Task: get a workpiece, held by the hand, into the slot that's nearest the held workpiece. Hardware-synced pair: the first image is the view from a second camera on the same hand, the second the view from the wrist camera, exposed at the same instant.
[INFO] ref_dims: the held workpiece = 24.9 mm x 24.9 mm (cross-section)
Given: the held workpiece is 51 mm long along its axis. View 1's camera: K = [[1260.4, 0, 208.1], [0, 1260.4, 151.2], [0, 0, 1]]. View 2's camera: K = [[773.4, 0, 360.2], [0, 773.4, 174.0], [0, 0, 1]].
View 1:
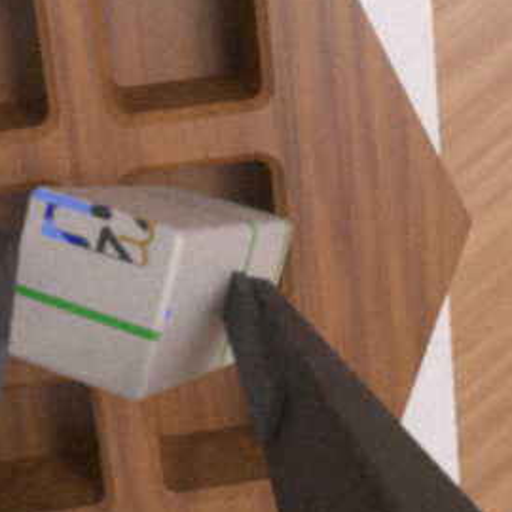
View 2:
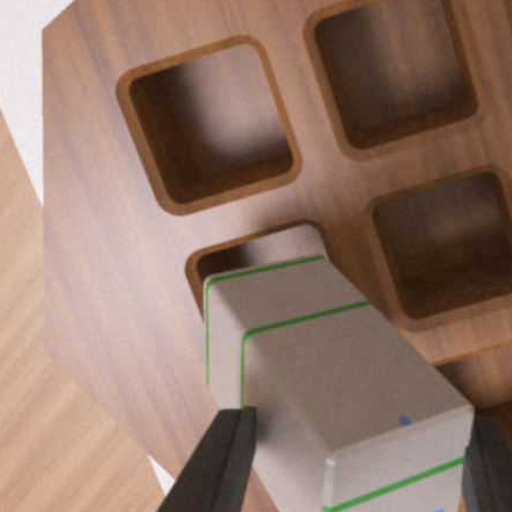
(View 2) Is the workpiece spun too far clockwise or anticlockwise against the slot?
clockwise

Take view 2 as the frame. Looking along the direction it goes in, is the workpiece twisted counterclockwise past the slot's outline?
No.

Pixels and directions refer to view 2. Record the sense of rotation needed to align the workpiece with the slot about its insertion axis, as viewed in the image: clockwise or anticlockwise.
anticlockwise

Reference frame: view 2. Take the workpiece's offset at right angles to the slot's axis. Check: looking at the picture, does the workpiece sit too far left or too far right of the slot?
Too far left

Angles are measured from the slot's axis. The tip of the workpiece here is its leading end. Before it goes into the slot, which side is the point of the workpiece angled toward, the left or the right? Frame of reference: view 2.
It's angled toward the left.

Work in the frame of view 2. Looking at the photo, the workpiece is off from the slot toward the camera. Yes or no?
Yes
